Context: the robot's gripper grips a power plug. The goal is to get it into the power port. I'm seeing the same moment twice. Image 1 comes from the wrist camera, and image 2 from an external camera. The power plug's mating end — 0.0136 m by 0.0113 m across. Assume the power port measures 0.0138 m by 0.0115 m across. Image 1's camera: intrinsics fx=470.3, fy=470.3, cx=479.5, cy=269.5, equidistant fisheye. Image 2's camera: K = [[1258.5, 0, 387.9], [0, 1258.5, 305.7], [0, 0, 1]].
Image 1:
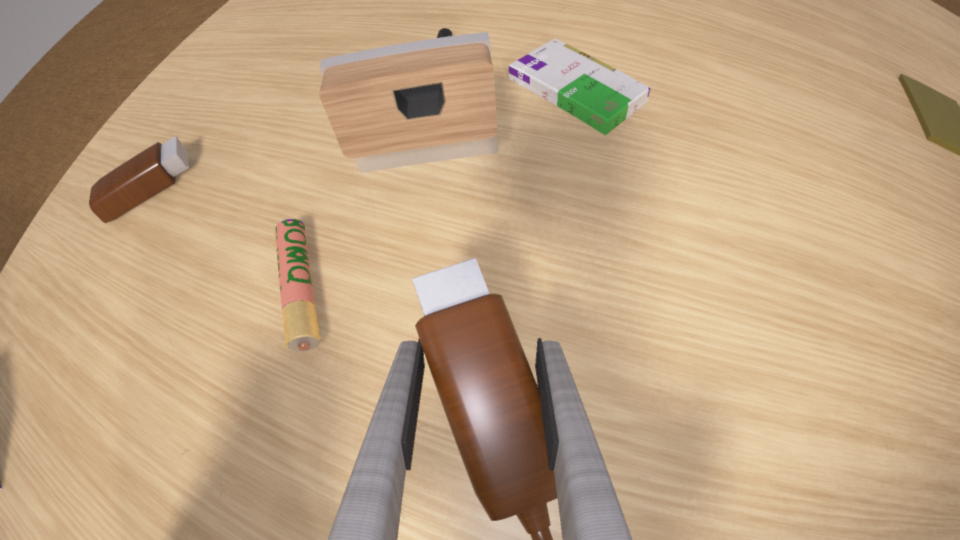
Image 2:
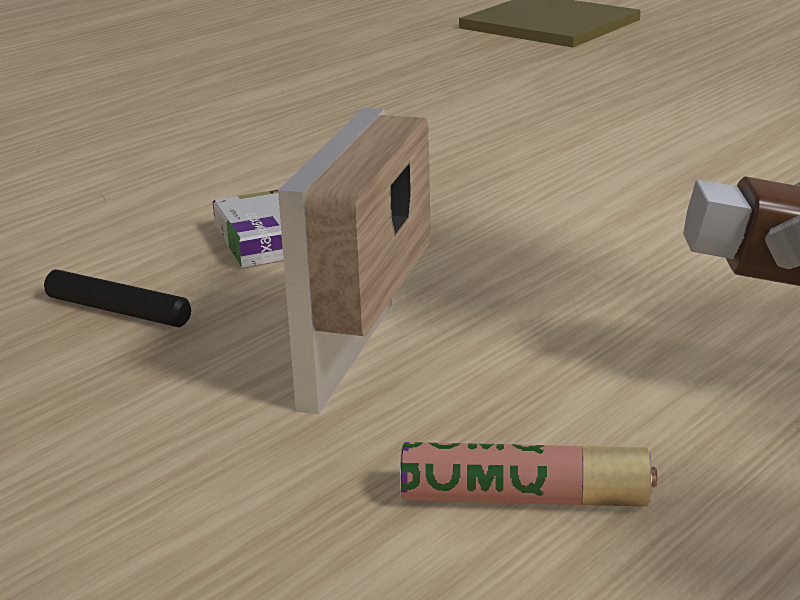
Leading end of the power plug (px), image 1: (444, 276)
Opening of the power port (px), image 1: (420, 102)
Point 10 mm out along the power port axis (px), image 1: (420, 124)
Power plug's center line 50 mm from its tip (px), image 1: (528, 501)
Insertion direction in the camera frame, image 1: [-0.10, -0.86, 0.50]
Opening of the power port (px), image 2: (400, 199)
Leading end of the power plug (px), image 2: (693, 216)
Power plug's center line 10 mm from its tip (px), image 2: (743, 225)
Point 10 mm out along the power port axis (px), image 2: (447, 203)
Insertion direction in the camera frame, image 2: [-0.95, -0.10, 0.28]
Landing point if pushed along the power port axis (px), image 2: (405, 193)
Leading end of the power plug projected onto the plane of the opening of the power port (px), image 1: (432, 100)

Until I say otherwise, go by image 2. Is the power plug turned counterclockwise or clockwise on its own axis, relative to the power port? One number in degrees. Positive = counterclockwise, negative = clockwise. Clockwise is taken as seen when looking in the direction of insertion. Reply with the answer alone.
-5

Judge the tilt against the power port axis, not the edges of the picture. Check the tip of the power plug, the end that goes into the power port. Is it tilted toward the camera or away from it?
Toward the camera

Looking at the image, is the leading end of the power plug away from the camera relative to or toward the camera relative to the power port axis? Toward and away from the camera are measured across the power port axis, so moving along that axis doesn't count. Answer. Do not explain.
Away

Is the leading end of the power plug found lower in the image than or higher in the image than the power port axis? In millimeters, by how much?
Higher, 1.4 mm

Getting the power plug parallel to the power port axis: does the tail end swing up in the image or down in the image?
Up

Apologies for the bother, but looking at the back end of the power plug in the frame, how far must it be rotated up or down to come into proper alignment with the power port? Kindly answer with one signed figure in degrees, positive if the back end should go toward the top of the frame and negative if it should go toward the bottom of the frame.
+6°
